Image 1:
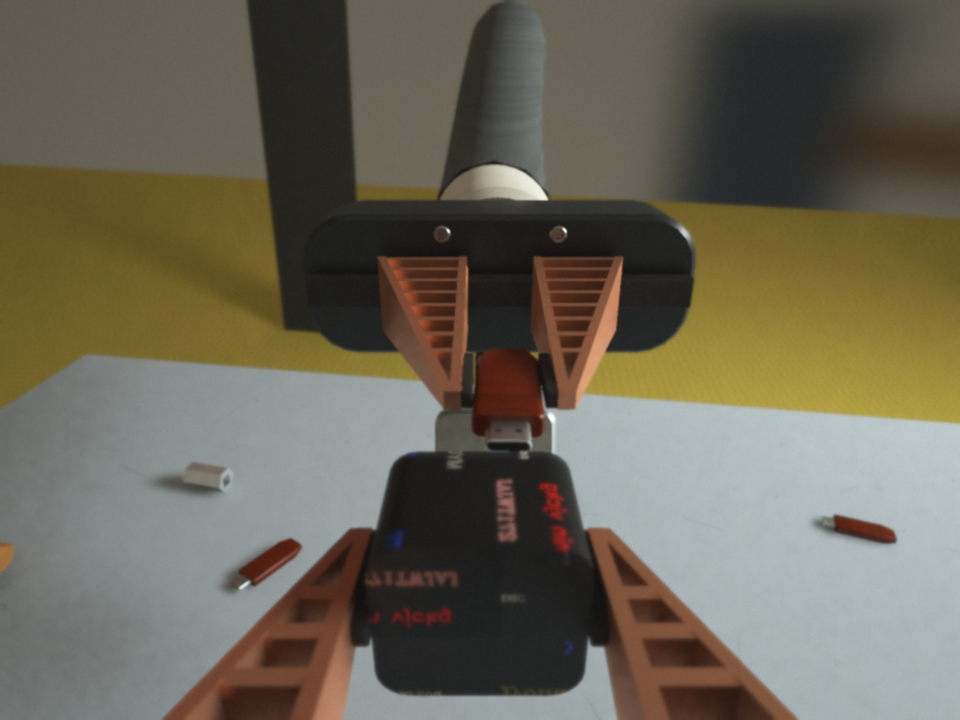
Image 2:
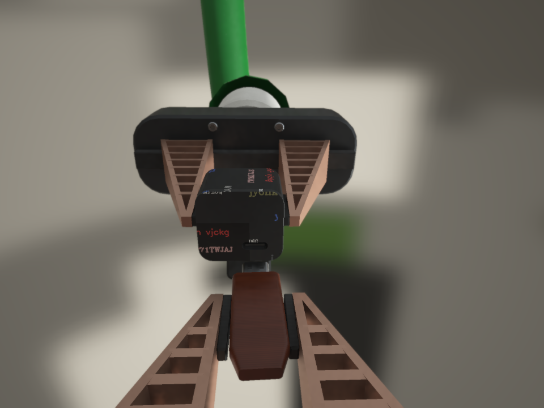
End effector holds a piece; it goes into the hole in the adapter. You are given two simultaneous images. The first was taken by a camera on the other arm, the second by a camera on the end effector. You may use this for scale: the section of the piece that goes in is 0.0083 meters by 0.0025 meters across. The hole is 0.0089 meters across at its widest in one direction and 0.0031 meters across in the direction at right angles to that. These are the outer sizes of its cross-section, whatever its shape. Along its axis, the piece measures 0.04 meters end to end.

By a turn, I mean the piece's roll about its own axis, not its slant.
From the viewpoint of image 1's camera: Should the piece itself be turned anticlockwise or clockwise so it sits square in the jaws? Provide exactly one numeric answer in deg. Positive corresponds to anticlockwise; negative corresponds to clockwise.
0

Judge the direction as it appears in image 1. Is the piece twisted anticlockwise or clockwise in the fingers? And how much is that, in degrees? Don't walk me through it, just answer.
0 degrees

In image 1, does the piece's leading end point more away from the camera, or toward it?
toward
